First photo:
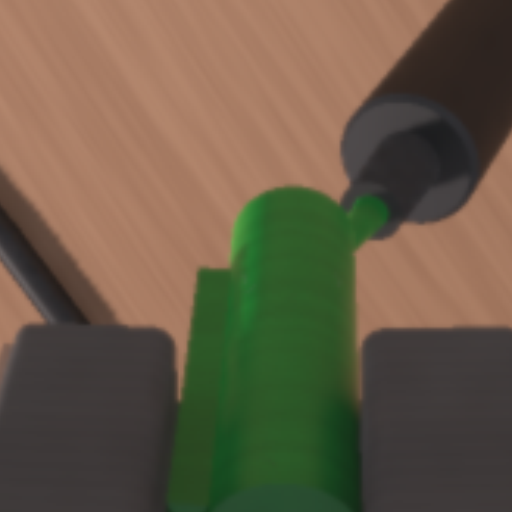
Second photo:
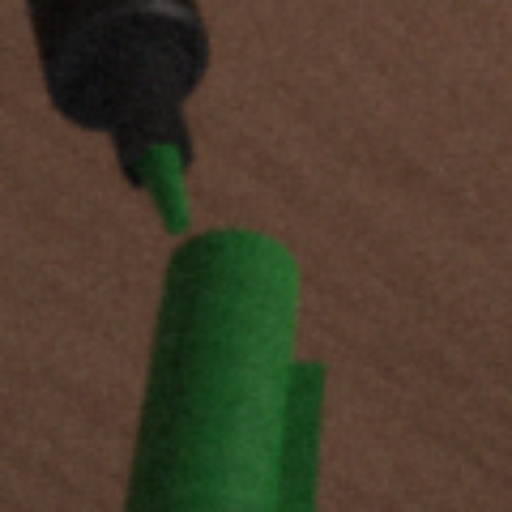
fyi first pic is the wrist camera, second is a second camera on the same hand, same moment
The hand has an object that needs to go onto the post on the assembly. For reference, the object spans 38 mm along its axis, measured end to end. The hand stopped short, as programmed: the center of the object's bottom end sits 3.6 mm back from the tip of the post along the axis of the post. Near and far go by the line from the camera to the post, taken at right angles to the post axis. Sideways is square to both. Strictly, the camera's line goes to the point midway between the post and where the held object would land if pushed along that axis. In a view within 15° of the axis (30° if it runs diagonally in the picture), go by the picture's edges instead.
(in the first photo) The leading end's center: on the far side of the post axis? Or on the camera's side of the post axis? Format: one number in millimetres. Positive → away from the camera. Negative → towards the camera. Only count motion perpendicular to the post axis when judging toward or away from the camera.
-0.3
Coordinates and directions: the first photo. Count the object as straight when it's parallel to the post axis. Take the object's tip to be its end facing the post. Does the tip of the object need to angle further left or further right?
Further right
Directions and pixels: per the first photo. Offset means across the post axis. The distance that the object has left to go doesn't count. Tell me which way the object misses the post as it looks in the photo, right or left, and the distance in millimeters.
Left, 3.8 millimeters
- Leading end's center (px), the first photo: [293, 237]
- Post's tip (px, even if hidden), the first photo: [344, 247]
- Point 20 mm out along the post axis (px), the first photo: [249, 374]
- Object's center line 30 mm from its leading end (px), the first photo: [285, 463]
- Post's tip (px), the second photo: [178, 226]
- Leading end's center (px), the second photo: [232, 275]
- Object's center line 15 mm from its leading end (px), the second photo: [207, 464]
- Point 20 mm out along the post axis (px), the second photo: [249, 461]
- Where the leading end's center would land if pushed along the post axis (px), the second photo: [220, 237]
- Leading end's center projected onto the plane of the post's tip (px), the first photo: [309, 217]
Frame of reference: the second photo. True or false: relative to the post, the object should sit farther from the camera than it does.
False
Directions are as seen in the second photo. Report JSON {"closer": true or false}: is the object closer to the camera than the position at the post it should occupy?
{"closer": false}
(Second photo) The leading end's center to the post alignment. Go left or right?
Left
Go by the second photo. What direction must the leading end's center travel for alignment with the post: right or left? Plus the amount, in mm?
Left, 2.6 mm
